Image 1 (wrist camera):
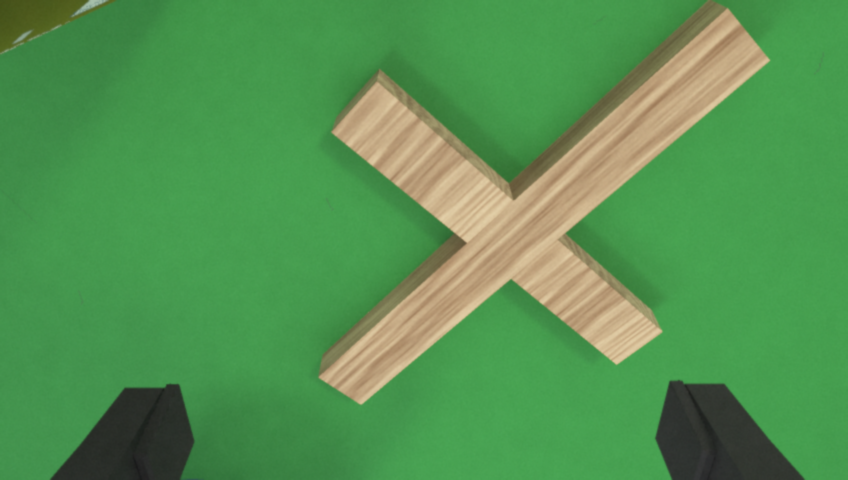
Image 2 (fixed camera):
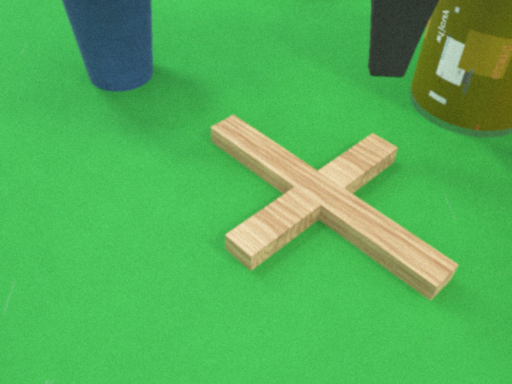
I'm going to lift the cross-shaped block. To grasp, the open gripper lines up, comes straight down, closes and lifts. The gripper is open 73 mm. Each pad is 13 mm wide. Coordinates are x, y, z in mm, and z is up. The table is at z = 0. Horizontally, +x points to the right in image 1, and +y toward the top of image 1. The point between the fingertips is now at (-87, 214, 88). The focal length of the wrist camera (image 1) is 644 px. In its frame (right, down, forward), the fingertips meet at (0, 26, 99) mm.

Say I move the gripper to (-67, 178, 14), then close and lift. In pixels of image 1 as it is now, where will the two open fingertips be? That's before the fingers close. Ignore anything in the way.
(366, 309) and (625, 307)

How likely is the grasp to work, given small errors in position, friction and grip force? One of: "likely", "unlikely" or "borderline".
unlikely
